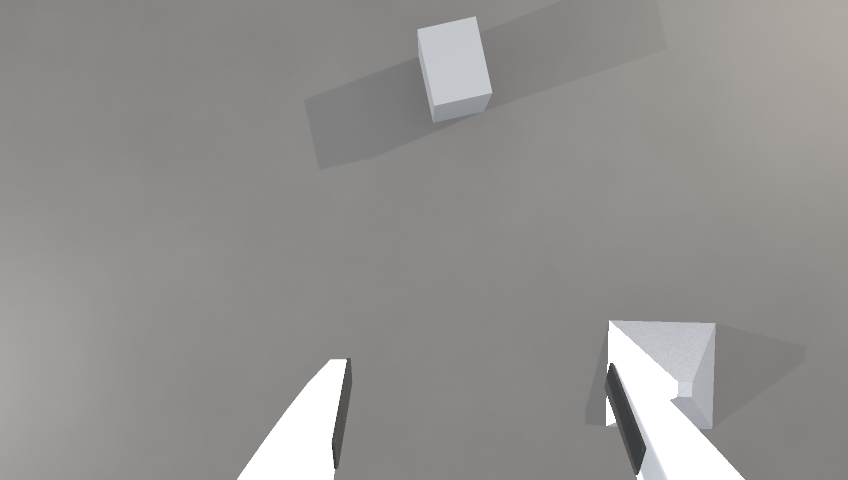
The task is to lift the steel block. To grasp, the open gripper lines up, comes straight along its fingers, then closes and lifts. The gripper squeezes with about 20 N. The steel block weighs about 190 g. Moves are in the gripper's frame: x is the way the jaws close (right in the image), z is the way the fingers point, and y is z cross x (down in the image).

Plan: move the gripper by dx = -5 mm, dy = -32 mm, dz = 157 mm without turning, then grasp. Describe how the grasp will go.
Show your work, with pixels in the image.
Open fingertips: [384, 25] and [504, 27]
Their height above the table: 31 mm
Way in: clear.
The fingers overlap it by 5 mm from their tips.
Width at the pads: 23 mm
Once gripped, the pads press on it about 10° from head-on.
Weight: about 190 g
Center of mass: [452, 73]
The pads can hold that.
Answer: It's held firmly, and lifts cleanly.

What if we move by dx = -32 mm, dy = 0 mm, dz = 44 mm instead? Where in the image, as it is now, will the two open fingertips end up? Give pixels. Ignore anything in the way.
[244, 243] and [432, 247]

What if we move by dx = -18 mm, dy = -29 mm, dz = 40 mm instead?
[285, 140] and [501, 144]

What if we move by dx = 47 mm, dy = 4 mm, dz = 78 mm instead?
[538, 201] and [693, 204]

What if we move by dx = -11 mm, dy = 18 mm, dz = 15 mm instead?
[313, 380] and [524, 384]

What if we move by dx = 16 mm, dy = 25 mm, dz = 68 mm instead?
[435, 274] and [587, 277]

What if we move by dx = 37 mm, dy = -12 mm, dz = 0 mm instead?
[560, 324] and [831, 329]
